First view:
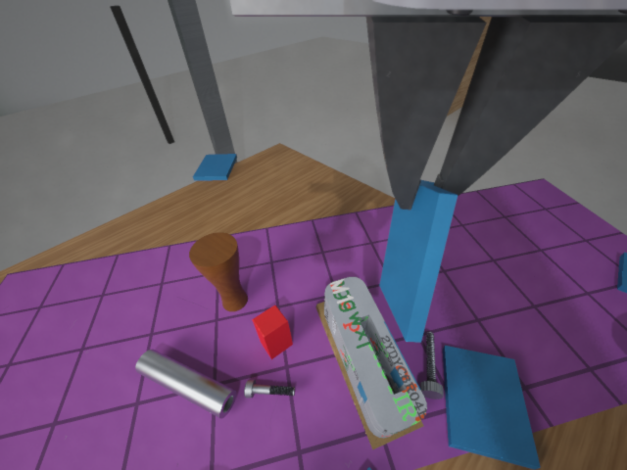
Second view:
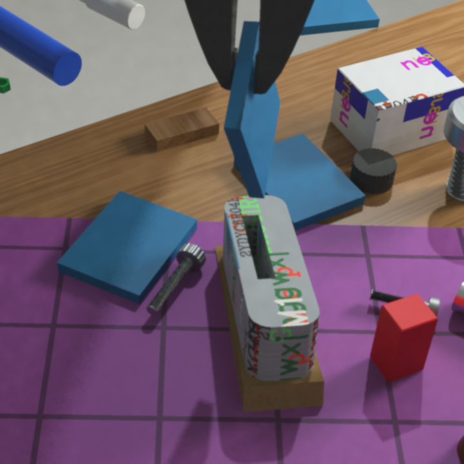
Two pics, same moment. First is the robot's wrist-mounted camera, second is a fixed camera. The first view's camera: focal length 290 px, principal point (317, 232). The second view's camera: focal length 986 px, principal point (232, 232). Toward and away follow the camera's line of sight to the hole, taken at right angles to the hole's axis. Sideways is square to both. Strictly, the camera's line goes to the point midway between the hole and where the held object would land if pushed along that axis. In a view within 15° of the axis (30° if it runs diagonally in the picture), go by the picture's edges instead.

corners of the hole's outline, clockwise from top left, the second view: (241, 215), (258, 214), (275, 278), (257, 279)
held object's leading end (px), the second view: (265, 149)
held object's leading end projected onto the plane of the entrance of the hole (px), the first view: (378, 347)
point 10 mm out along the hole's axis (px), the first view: (383, 345)
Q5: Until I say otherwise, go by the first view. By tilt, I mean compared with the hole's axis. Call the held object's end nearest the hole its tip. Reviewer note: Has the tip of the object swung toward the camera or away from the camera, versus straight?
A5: The tip has swung 30° toward the camera.
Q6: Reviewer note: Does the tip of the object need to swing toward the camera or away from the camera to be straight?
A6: The tip needs to swing 30° away from the camera.
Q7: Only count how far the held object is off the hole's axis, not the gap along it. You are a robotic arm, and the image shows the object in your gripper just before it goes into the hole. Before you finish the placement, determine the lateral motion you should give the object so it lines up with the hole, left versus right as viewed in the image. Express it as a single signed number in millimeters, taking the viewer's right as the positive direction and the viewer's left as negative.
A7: +2 mm
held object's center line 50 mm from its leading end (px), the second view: (247, 90)
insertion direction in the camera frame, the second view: [-0.03, 0.80, 0.60]
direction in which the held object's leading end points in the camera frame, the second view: [0.17, 0.38, 0.91]
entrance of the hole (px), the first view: (380, 351)
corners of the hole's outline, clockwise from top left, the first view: (358, 318), (369, 314), (406, 389), (393, 394)
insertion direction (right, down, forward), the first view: [0.00, 0.64, 0.77]
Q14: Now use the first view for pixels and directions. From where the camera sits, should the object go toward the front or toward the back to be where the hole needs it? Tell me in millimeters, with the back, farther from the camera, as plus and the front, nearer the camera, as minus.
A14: -1 mm
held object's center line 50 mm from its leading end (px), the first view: (417, 212)
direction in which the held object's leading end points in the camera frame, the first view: [-0.10, 0.95, 0.31]
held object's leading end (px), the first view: (396, 309)
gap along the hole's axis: 55 mm
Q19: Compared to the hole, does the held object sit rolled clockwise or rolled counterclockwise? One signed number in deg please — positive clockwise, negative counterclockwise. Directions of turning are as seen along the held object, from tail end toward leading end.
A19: +20
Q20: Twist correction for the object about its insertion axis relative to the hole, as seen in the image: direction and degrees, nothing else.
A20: counterclockwise 20°
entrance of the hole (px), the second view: (258, 245)
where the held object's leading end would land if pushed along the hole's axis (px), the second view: (258, 248)
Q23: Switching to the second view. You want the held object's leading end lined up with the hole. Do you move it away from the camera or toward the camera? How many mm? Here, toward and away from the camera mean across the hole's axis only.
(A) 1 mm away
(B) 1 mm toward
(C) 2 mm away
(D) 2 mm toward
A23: C
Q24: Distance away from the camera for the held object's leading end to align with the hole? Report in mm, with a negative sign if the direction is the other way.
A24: +2
